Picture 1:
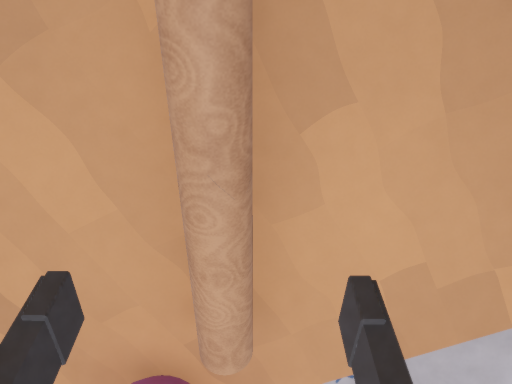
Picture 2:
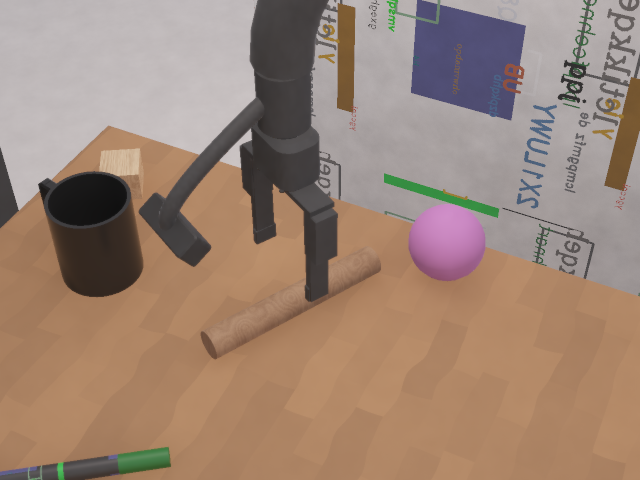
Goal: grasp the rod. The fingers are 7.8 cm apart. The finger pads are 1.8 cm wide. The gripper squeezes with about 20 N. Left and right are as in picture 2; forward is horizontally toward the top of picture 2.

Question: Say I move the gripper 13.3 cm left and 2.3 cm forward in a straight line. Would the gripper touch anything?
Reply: Yes.
